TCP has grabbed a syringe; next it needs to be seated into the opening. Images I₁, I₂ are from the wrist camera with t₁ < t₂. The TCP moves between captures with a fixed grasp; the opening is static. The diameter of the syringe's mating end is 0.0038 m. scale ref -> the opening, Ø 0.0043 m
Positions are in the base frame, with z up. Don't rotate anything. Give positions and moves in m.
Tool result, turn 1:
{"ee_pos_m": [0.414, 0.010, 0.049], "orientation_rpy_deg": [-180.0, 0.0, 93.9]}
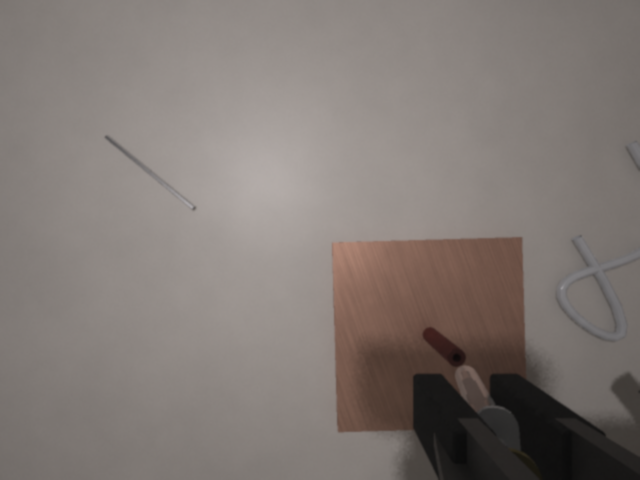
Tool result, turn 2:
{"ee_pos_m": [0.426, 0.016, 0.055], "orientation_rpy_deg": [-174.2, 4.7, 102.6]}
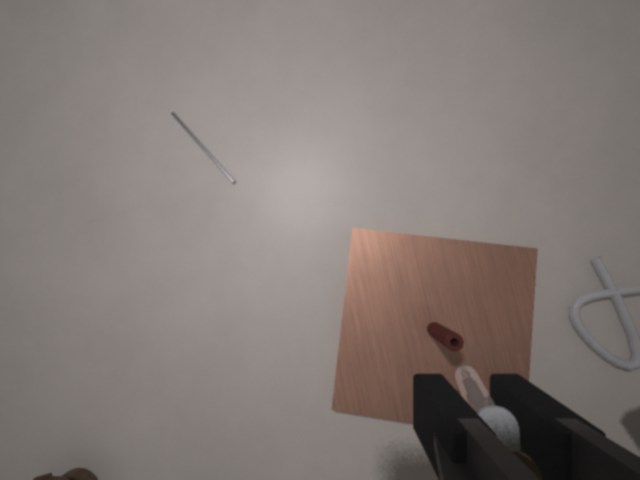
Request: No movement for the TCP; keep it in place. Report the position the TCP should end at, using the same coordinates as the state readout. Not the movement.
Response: [0.426, 0.016, 0.055]
